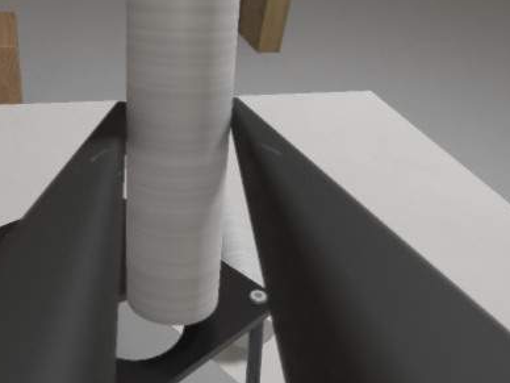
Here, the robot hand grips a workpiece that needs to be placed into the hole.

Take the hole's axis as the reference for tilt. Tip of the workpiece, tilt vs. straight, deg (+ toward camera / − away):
5°
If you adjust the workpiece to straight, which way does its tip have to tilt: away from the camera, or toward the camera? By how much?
Away from the camera, 5 degrees
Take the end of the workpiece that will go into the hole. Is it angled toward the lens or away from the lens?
Toward the lens
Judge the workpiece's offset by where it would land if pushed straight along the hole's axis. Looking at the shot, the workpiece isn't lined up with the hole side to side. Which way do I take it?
Left
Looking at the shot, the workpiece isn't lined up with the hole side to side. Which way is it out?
Right
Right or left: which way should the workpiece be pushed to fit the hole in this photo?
It should be pushed to the left.
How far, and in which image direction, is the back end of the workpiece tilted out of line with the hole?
3° to the right
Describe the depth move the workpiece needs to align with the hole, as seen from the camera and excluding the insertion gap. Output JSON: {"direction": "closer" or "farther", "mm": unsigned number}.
{"direction": "closer", "mm": 1.7}
